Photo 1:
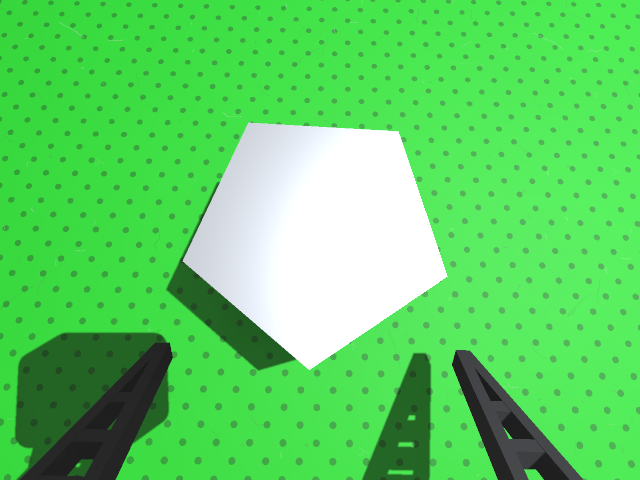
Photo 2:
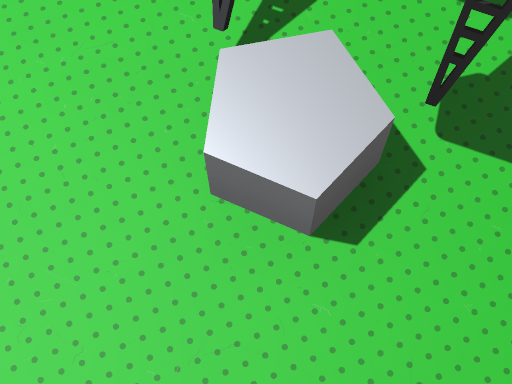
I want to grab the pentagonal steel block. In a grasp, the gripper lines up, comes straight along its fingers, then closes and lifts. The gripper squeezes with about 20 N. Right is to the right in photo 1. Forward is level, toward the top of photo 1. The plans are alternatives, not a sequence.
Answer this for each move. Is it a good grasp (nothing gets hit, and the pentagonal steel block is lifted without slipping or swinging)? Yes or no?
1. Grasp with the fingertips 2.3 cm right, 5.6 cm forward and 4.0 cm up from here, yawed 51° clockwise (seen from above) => No
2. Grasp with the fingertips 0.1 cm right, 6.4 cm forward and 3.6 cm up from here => No
